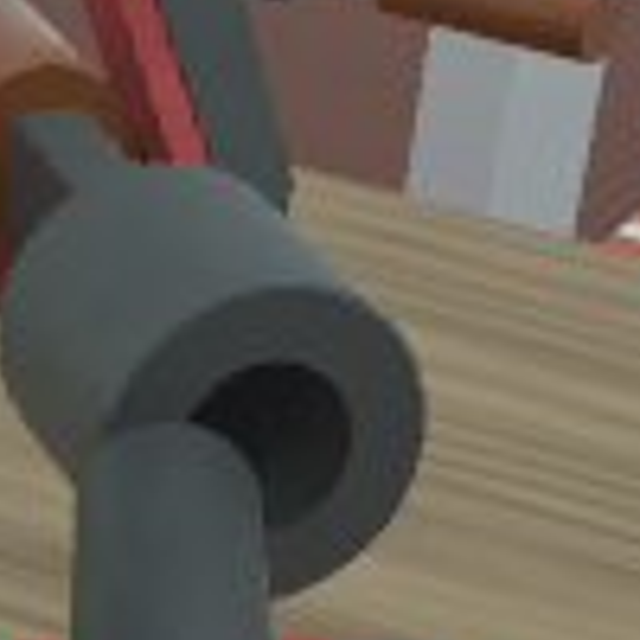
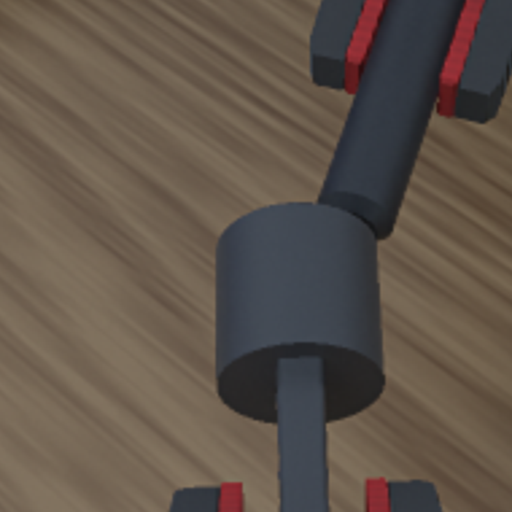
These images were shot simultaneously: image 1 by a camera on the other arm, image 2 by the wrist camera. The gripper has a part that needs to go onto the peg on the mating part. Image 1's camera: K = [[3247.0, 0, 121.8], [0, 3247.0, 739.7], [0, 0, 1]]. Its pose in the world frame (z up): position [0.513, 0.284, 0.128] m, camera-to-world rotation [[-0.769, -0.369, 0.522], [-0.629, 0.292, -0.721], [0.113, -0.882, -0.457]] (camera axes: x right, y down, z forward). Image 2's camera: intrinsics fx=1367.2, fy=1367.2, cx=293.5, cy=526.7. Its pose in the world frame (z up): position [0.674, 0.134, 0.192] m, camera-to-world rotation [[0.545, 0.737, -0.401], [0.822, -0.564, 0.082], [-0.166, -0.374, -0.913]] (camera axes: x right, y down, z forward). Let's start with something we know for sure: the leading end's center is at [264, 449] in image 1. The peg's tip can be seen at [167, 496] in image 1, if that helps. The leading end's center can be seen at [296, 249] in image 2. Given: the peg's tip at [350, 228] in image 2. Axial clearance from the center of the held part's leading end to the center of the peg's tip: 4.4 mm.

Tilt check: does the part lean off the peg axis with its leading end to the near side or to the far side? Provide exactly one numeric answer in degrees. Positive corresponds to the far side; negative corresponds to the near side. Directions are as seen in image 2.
6
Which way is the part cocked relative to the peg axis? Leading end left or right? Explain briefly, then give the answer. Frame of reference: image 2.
Leading end at [296, 249]
20 mm back along its center line: [301, 416]
If it were straight, that would be at [238, 411]
The difference has a component of 61.2 px right
At about 9.89 px/mm, that's 61.2 / 9.89 = 6.2 mm
Its tail end leans asin(6.2 / 20) = 18° that way, so its leading end points left
Answer: left
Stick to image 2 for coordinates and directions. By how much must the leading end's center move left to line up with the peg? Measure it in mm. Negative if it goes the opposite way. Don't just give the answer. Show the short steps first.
Leading end at [296, 249], peg at [350, 228]
Gap along the axis ≈ 4.4 mm
Pushed straight on, it lands at [308, 216]
Its miss has a component of 43.7 px left
Scale that way ≈ 9.3 px/mm
Offset = 43.7 / 9.3 = 4.7 mm
Answer: -4.7
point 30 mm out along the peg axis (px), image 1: [163, 267]
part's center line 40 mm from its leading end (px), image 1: [21, 169]
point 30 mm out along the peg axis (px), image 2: [265, 473]
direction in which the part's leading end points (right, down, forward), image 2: [-0.03, -0.92, 0.40]
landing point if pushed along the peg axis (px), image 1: [268, 487]
